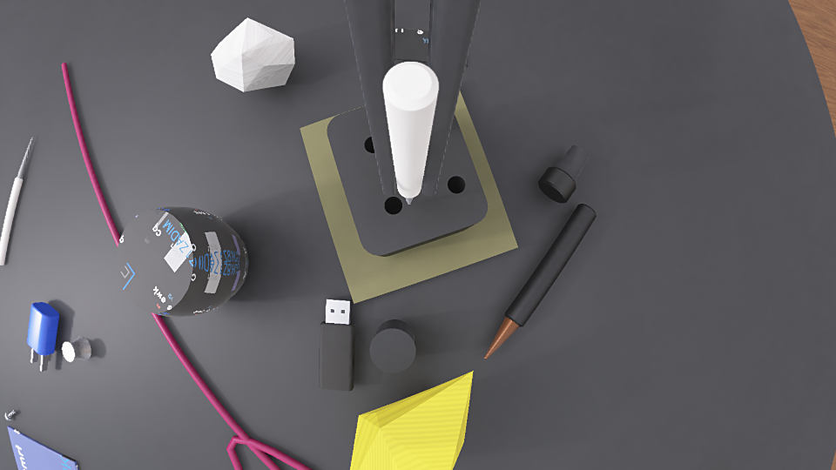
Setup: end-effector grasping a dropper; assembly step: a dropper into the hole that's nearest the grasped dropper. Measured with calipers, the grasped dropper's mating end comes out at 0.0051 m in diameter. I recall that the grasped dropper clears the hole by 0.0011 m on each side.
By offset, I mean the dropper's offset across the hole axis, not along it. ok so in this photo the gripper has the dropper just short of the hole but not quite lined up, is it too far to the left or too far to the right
too far to the right

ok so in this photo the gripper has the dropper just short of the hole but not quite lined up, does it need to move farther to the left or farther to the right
farther to the left
